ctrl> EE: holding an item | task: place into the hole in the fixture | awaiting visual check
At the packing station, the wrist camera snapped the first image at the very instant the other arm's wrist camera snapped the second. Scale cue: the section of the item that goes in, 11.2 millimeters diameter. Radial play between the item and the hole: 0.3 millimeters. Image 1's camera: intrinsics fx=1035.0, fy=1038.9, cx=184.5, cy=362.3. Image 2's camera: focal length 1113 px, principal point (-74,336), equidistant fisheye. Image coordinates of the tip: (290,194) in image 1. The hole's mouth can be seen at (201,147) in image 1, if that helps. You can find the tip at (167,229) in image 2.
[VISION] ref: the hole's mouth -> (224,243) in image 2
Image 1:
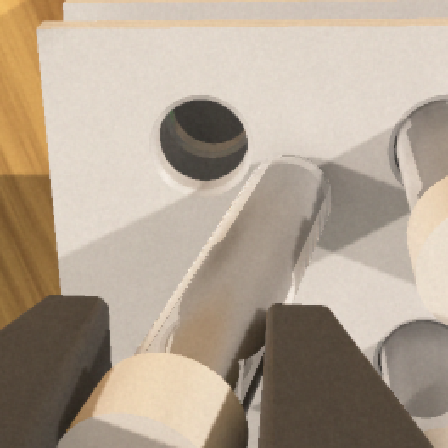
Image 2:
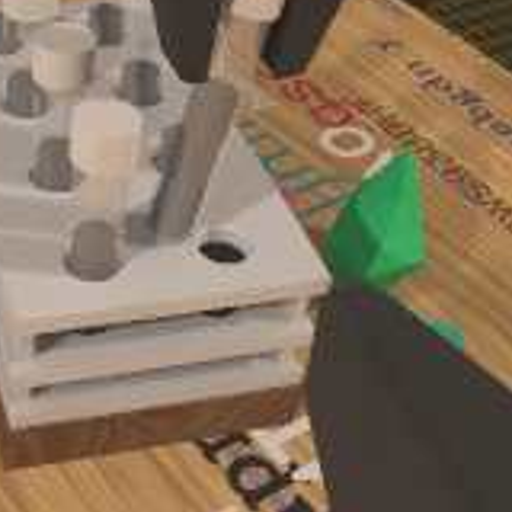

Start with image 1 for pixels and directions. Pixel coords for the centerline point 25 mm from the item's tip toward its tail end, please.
(249,272)
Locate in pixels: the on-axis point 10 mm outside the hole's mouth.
(194,173)
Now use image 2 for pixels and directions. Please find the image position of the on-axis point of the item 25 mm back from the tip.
(200,135)
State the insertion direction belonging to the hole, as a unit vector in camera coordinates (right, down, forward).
[0.02, 0.70, 0.71]
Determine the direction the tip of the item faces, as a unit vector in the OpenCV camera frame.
[-0.14, 0.71, 0.69]
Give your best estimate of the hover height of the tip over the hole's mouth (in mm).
1.0 mm
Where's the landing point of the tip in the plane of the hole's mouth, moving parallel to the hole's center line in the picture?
(166,232)
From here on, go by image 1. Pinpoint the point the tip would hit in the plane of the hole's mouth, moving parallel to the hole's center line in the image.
(290,192)
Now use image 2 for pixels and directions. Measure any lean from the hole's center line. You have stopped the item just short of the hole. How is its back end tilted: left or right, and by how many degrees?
Right, 9°
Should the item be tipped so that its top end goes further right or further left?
left
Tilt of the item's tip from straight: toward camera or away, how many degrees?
Toward, 4°
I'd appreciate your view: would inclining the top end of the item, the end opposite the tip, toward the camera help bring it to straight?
Yes
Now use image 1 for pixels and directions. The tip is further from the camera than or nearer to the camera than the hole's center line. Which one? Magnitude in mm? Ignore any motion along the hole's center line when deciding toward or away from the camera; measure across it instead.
Further, 4.2 mm
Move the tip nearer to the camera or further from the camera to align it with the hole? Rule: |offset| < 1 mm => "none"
Nearer
